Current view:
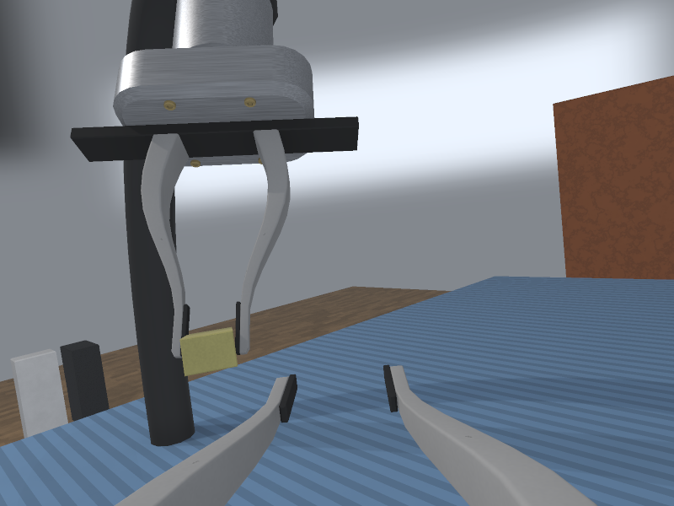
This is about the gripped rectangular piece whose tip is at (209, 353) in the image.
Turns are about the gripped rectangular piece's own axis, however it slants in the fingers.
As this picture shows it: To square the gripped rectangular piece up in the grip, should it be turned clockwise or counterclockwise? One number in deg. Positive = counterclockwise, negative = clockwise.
-6
